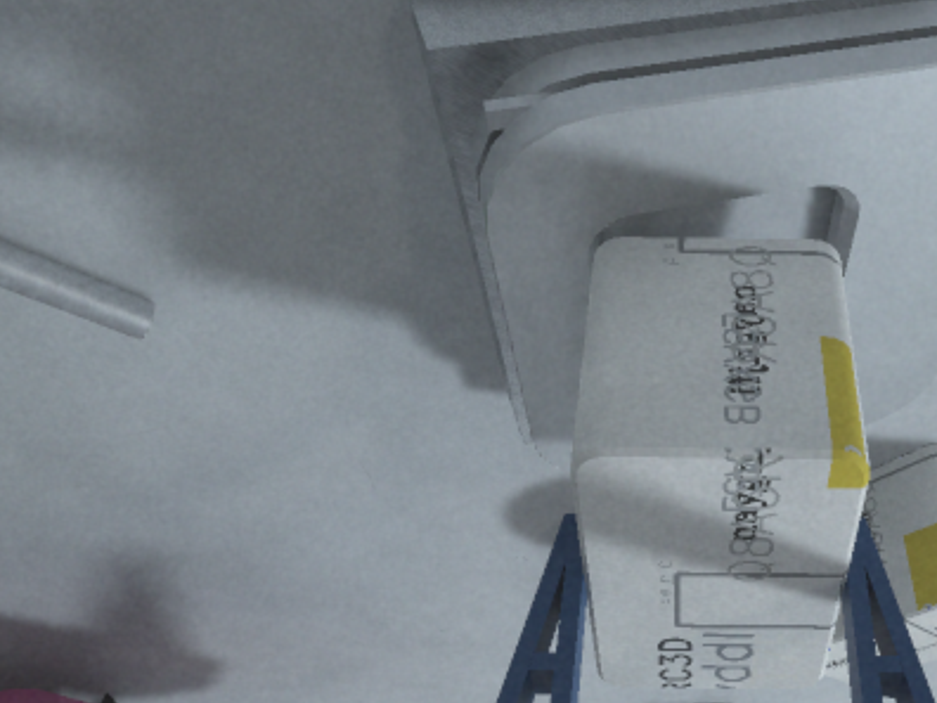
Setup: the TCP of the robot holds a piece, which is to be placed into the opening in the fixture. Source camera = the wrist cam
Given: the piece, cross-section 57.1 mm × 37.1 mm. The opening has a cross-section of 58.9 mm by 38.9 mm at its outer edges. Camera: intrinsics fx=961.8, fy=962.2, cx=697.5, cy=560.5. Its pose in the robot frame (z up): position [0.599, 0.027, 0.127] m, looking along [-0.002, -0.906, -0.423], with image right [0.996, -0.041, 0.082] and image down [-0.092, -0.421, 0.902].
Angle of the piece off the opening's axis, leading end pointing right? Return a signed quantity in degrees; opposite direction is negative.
11
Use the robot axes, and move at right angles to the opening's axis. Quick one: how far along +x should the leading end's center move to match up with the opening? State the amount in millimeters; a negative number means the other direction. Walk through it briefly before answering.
Move right ≈ 3.1 mm, along [0.98, 0.15, -0.15]
Move to the far side ≈ 1.6 mm, along [0.15, -0.99, -0.03]
x: 3.1 × 0.98 + 1.6 × 0.15 = 3.3 mm
Final answer: 3.3
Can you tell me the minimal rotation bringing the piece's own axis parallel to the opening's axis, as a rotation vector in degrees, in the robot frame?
[13, 13, -2]
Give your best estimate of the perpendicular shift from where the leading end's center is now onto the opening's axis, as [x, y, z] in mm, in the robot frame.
[3.2, -1.1, -0.5]
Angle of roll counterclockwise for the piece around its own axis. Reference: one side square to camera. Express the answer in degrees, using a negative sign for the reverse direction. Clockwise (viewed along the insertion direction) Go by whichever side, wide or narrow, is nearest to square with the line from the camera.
-2
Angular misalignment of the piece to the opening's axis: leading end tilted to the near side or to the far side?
Far side
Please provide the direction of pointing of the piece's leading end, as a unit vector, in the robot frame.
[0.07, -0.21, -0.97]
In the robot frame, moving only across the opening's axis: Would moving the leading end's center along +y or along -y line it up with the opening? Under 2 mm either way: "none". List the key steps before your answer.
Move right ≈ 3.1 mm, along [0.98, 0.15, -0.15]
Move to the far side ≈ 1.6 mm, along [0.15, -0.99, -0.03]
y: 3.1 × 0.15 + 1.6 × -0.99 = -1.1 mm
Final answer: none
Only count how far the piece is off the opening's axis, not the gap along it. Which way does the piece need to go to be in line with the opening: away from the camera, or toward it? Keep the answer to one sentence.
It needs to go away from the camera.
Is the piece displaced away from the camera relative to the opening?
No
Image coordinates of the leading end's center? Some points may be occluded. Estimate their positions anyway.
x=713, y=381
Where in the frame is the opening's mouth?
x=718, y=336
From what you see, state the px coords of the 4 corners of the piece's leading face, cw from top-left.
x=597, y=238, x=837, y=241, x=800, y=490, x=617, y=488
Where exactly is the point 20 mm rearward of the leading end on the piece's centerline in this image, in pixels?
x=713, y=467
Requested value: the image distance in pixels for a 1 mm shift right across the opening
5.7
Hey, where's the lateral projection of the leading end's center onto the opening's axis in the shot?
x=731, y=380
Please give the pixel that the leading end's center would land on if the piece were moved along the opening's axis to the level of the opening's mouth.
x=699, y=337
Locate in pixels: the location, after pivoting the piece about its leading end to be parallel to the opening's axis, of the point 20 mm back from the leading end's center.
x=742, y=480
